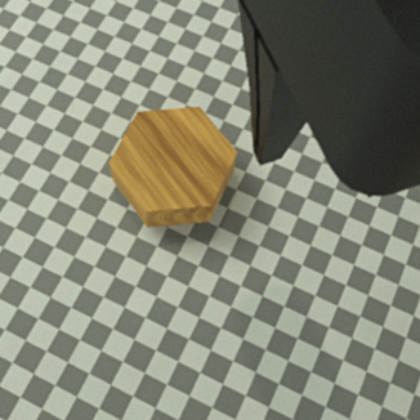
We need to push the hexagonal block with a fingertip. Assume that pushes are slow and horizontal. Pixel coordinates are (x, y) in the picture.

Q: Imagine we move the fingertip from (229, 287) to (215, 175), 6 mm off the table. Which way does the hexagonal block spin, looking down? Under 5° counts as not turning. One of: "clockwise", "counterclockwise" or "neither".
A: counterclockwise
